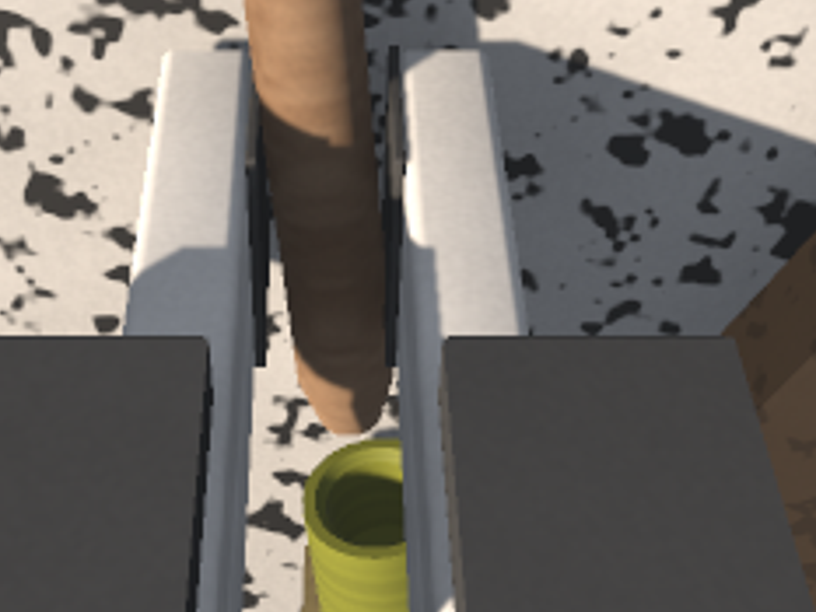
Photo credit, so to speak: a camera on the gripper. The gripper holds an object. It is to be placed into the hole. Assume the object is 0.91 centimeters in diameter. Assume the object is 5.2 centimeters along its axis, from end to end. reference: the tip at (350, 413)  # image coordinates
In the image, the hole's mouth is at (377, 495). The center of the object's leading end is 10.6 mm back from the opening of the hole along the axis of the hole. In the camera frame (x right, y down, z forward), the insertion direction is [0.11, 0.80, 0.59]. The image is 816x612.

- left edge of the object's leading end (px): (319, 417)
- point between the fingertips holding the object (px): (325, 151)
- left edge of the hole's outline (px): (325, 503)
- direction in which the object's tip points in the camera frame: [0.09, 0.81, 0.57]
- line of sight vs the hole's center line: 40.2°
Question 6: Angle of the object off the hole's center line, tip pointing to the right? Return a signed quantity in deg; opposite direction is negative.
-1.0
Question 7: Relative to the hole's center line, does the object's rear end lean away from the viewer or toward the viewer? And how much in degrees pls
1.4° away
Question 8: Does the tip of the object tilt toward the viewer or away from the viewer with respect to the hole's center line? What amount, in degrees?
1.4° toward
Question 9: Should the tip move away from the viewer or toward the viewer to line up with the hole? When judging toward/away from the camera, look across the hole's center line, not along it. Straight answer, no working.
toward
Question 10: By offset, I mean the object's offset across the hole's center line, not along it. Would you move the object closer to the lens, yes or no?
Yes
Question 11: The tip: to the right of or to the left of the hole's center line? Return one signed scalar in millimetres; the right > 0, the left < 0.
-1.5
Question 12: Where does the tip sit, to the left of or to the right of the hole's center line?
left
